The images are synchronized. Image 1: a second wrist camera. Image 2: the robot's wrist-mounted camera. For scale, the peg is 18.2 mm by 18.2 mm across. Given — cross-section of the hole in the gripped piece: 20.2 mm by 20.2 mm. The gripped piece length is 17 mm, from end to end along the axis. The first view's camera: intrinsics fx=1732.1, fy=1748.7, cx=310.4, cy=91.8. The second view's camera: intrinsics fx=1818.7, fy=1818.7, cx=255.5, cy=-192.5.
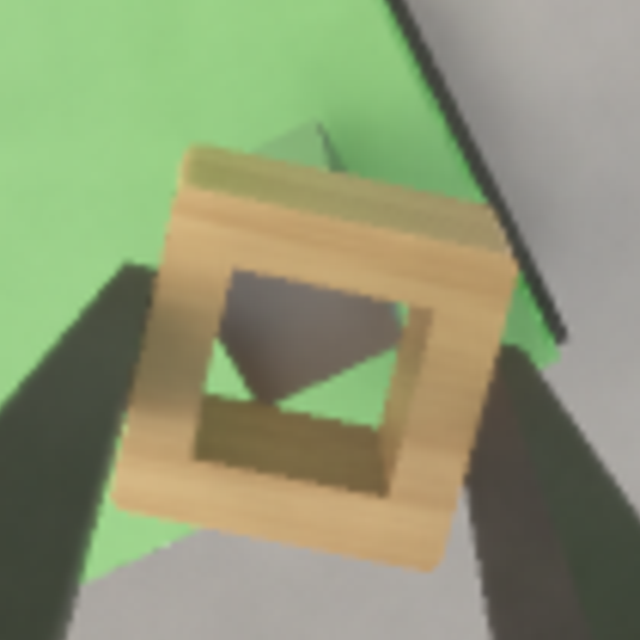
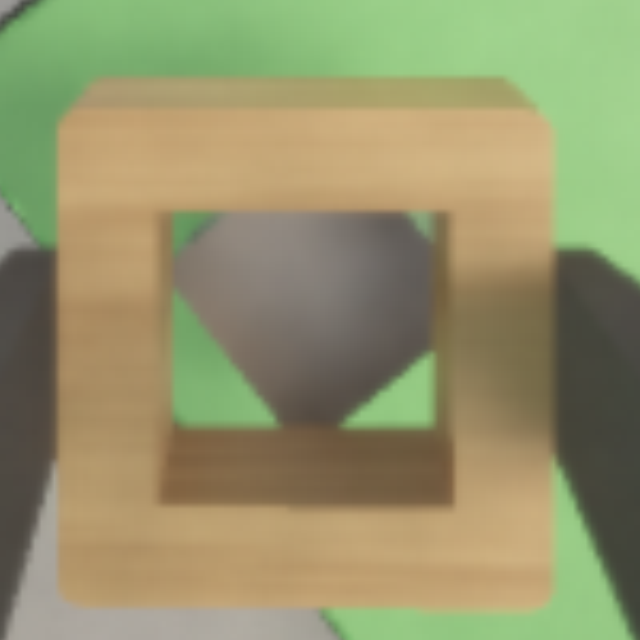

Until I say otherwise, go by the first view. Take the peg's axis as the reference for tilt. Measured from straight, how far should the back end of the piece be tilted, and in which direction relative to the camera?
6°, away from the camera

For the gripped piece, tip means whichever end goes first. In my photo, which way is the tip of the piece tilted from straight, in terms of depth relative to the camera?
Away from the camera

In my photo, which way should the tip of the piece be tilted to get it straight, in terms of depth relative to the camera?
Toward the camera

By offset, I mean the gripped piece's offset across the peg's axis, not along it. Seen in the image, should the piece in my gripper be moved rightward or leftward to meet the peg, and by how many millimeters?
Leftward, 1.2 mm

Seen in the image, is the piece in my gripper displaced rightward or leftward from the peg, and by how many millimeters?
Rightward, 1.2 mm

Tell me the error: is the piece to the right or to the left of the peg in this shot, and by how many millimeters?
To the right, 1.2 millimeters
